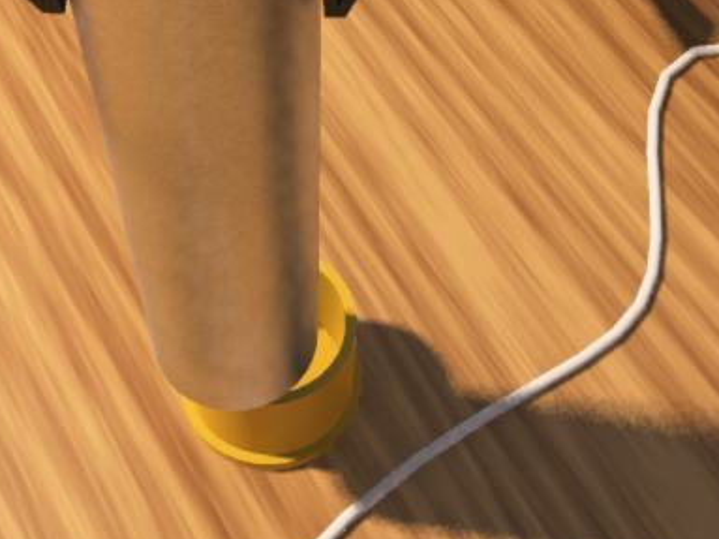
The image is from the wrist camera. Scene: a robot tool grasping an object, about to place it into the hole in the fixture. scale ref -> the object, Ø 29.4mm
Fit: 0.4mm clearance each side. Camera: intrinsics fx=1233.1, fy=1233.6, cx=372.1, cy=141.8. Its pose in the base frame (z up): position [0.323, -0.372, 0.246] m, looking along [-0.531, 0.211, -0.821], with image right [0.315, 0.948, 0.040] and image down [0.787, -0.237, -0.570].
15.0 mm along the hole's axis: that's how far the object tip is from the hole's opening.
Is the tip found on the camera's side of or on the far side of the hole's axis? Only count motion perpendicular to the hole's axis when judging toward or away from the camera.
Camera's side
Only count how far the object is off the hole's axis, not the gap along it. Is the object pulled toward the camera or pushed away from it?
pulled
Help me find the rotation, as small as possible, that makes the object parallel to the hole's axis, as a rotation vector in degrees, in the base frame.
[0, 0, 0]
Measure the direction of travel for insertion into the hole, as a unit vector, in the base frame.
[0.00, 0.00, -1.00]
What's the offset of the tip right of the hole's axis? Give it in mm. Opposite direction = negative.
-6.1
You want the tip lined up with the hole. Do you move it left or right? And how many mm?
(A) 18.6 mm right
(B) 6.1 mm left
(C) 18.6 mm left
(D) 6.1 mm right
D
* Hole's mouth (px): (268, 321)
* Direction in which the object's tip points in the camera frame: [-0.04, 0.57, 0.82]
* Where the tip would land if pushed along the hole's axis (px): (240, 368)
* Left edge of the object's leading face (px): (153, 342)
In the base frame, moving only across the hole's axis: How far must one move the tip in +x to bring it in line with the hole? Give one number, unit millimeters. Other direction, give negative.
-8.0
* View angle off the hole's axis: 27°
